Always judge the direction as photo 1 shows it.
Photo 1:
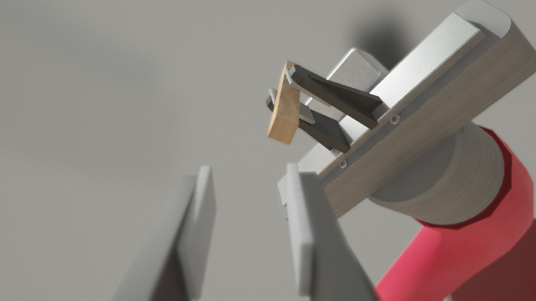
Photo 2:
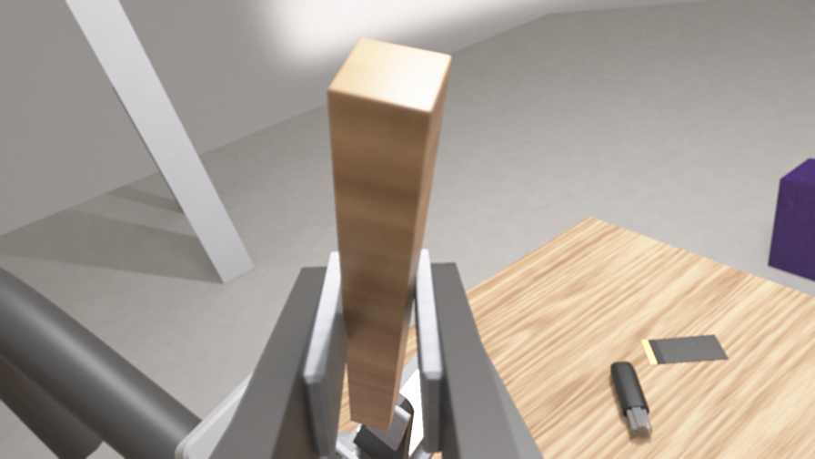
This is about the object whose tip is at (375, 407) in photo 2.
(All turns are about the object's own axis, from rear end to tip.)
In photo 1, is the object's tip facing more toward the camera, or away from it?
Toward
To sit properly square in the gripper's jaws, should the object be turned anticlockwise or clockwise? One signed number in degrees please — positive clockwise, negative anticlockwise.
16.5
